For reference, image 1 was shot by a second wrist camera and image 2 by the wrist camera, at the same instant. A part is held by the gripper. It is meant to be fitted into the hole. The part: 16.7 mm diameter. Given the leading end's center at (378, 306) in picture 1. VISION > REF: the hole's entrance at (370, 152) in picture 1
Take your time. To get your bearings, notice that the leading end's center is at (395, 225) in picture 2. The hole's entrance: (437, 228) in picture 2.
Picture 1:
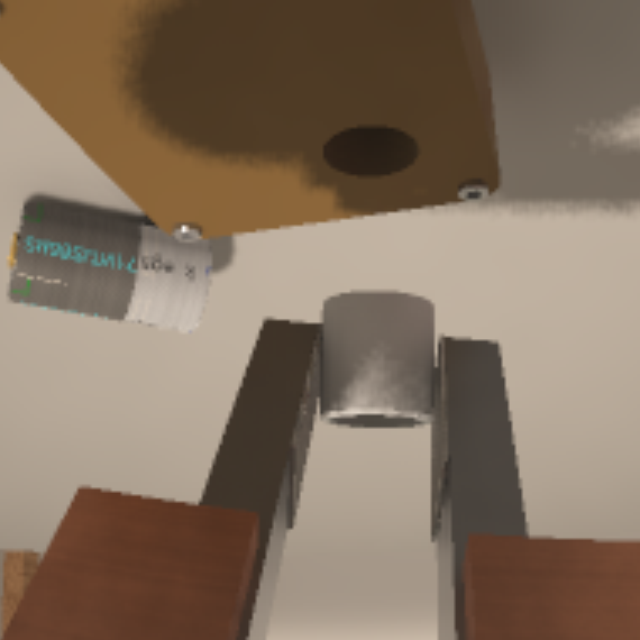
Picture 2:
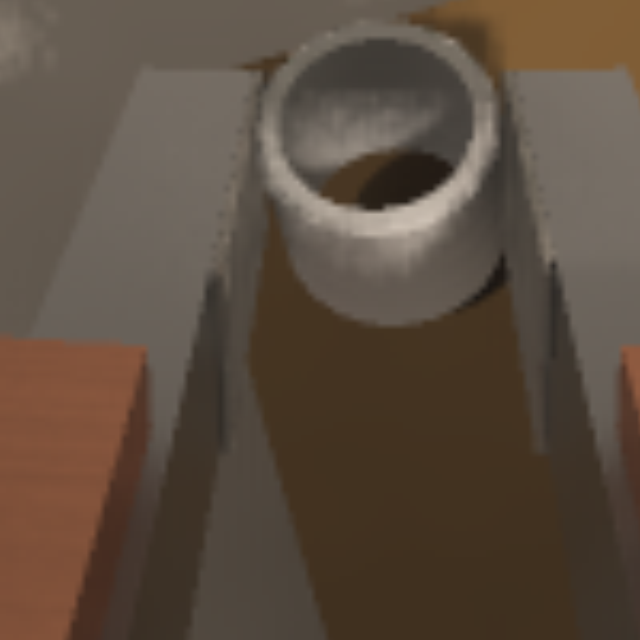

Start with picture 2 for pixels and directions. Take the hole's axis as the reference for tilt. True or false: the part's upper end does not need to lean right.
true
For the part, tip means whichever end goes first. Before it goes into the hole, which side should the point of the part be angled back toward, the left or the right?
It should be angled back toward the right.
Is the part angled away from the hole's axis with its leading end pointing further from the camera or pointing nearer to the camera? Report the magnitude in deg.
6° nearer
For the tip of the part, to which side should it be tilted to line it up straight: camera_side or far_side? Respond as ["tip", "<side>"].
["tip", "far_side"]
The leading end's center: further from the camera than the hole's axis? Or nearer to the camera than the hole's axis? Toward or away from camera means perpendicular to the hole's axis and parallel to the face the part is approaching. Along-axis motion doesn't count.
Nearer
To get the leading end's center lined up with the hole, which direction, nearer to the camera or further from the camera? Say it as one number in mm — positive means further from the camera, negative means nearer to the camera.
+9.2
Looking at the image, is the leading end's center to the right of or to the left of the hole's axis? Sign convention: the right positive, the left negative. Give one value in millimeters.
-3.2
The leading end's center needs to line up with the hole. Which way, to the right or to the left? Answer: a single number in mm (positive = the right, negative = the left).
+3.2
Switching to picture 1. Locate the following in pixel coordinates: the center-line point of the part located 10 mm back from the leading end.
(377, 371)
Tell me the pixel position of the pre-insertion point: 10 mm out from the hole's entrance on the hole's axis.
(372, 202)
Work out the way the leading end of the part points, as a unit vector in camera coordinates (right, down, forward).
[0.00, -0.93, 0.37]
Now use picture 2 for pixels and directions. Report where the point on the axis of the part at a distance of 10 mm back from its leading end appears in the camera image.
(384, 169)
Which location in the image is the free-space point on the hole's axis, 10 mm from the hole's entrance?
(427, 197)
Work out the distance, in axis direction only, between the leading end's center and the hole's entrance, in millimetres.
33.1
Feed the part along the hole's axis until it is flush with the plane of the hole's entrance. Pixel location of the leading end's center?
(437, 324)
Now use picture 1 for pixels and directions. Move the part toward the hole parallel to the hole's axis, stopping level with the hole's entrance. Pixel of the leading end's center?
(373, 121)
